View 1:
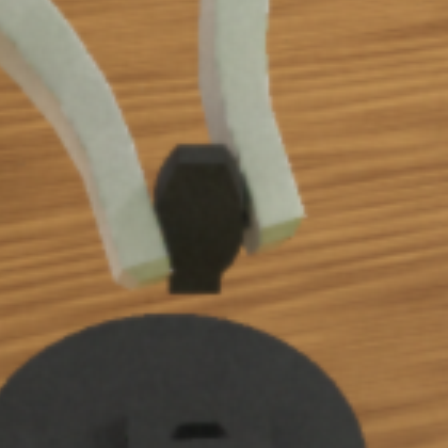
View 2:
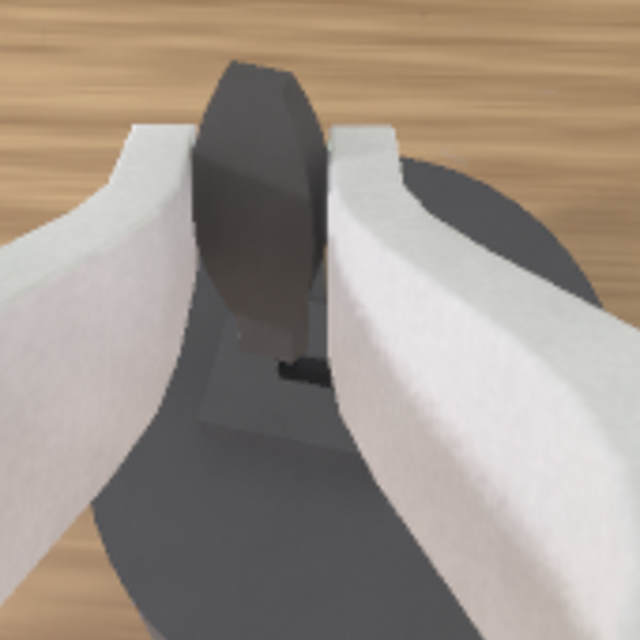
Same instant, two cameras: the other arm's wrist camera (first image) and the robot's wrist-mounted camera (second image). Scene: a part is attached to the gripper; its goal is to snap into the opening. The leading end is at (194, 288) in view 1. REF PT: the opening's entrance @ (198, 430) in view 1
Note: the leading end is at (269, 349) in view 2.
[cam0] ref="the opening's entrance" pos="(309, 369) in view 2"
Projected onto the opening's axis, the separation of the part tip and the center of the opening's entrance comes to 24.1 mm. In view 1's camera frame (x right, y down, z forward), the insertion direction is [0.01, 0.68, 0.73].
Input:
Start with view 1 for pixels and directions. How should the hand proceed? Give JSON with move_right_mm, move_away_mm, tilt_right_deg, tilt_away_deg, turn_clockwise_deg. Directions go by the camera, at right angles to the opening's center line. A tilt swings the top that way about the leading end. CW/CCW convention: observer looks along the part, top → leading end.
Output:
{"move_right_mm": 1.0, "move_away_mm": -8.6, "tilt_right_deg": -1, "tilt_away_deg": 16, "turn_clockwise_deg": -4}
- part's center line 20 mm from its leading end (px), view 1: (198, 218)
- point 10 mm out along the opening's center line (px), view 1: (199, 390)
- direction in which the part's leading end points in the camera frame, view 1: [0.00, 0.44, 0.90]
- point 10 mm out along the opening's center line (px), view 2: (301, 331)
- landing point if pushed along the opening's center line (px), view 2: (293, 443)
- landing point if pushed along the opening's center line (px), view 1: (193, 390)
